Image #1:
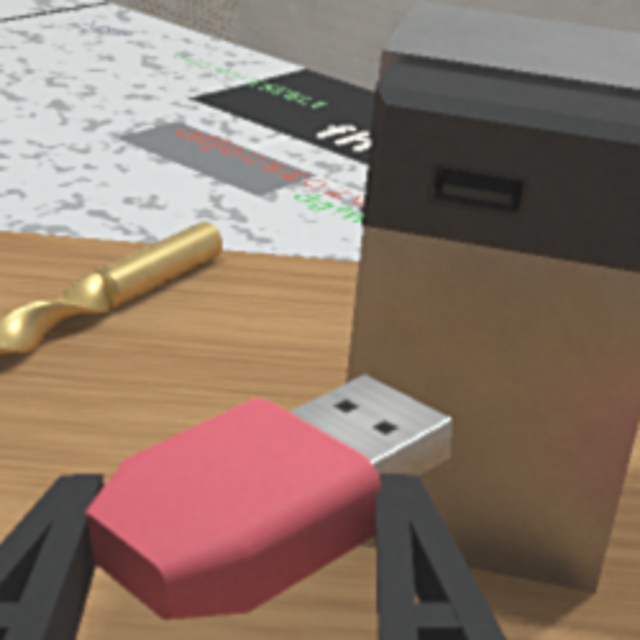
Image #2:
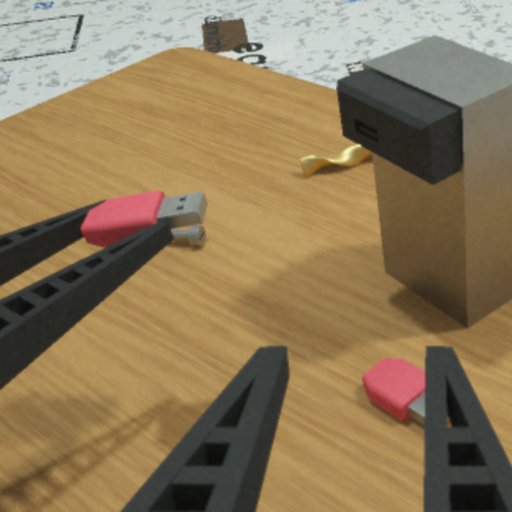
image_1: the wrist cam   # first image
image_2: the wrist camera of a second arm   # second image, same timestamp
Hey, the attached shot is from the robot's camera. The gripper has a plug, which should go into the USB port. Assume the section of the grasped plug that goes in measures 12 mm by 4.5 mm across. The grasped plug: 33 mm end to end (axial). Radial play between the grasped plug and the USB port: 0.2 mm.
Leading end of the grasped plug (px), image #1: (407,414)
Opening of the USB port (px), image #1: (477,190)
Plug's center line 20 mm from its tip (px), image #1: (249,499)
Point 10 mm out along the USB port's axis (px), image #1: (468,216)
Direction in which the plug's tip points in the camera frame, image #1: [0.72, -0.36, 0.59]
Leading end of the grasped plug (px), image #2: (203,207)
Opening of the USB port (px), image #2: (366,130)
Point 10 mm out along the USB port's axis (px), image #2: (341,141)
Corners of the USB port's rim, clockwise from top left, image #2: (353,118), (377,130), (378,143), (355,131)
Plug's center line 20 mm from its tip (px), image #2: (134,219)
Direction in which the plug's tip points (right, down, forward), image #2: [0.98, -0.18, 0.02]
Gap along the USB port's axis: 60 mm
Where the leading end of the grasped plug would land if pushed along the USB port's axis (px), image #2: (366,133)
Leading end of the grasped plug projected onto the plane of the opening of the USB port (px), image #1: (476,198)

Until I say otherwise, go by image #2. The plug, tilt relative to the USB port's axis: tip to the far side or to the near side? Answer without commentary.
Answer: Near side

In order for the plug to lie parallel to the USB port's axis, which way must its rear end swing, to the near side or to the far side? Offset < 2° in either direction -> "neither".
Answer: Near side

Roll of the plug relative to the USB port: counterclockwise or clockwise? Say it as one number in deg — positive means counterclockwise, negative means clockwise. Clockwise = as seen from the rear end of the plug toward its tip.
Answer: +6

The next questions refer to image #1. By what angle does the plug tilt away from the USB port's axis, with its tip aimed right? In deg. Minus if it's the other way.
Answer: +33

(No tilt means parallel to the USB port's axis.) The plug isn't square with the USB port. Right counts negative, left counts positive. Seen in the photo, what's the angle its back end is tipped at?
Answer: 33°
